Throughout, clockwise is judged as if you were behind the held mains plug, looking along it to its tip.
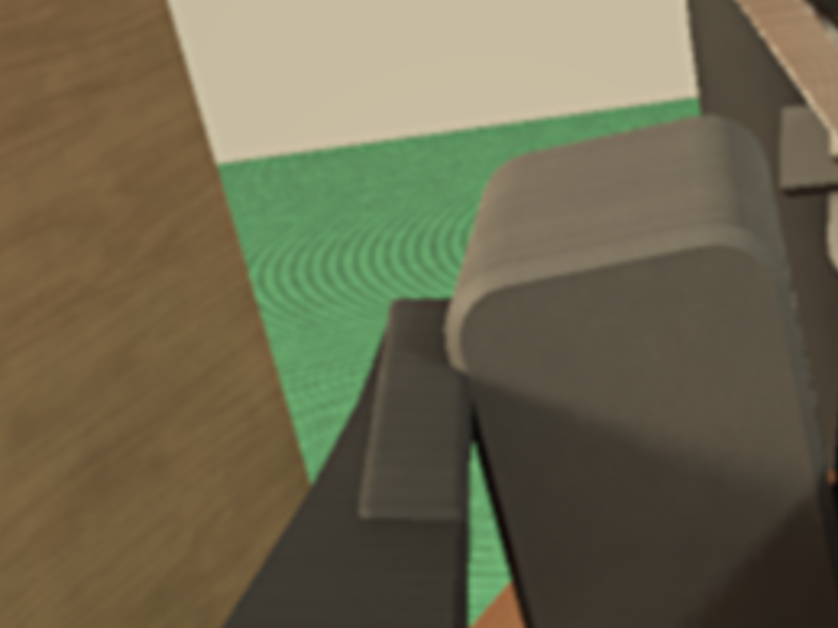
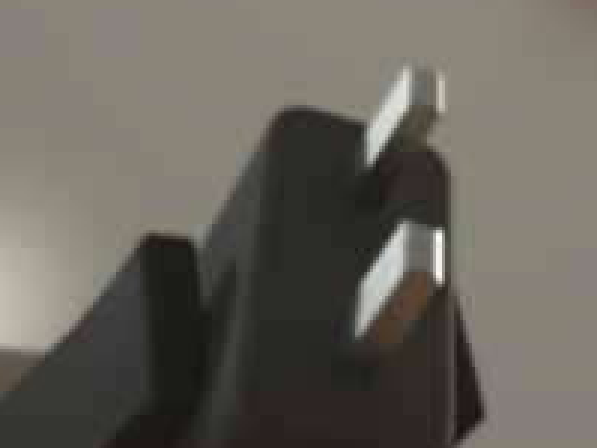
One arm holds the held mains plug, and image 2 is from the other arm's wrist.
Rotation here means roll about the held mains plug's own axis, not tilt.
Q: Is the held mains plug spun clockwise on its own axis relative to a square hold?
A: No
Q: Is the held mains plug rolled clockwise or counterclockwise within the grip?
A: Counterclockwise
